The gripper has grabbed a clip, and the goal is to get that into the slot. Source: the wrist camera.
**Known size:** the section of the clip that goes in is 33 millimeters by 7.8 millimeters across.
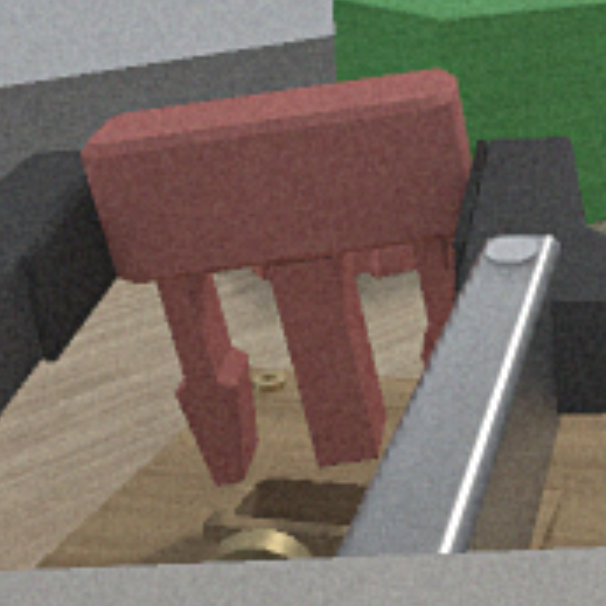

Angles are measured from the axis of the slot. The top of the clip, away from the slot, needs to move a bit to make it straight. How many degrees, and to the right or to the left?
9° to the right
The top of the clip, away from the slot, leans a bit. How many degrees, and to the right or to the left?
9° to the left
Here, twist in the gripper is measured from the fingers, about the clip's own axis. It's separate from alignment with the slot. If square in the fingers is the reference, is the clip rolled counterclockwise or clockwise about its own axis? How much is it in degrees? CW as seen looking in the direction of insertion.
counterclockwise, 3°
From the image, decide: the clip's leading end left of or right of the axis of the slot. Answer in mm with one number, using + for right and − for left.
-3
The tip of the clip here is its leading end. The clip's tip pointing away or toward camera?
away
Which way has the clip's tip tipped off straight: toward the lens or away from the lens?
Away from the lens, by 6°.
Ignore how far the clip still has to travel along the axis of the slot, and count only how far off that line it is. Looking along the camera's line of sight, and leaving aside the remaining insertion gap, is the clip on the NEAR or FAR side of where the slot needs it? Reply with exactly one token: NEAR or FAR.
FAR
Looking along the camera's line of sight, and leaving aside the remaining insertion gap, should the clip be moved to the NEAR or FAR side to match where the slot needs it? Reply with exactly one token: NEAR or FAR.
NEAR
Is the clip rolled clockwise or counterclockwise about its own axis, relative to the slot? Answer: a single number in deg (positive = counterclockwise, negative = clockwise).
12
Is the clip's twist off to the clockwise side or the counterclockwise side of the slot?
counterclockwise
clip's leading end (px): (354,444)
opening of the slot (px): (387,507)
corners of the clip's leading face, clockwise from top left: (231,443), (487,404), (483,445), (213,487)
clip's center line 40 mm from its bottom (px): (274,117)
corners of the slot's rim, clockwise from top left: (262,476), (541,498), (523,540), (228,515)
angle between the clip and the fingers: 92°
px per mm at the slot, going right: 9.1
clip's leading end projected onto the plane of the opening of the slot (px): (357,504)
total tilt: 11°
